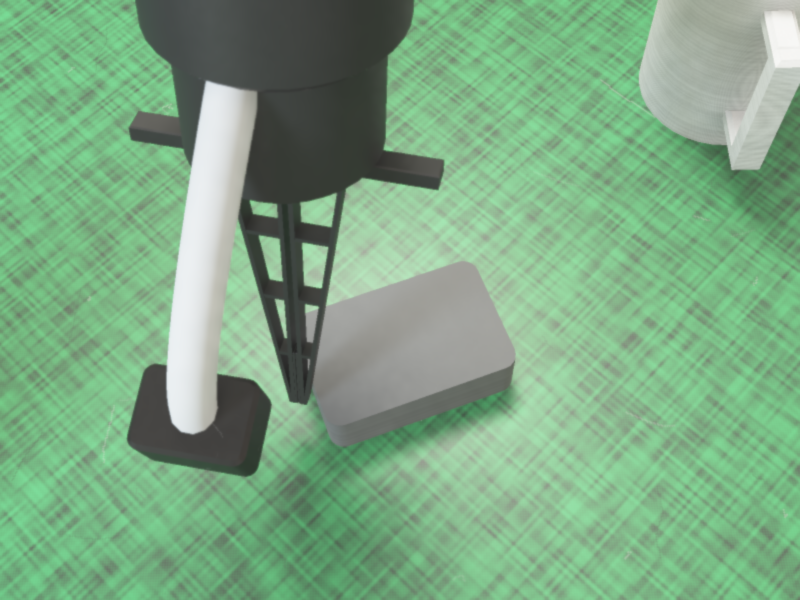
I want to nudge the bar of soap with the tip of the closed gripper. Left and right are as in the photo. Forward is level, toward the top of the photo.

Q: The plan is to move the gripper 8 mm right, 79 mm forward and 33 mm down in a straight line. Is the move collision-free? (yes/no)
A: no
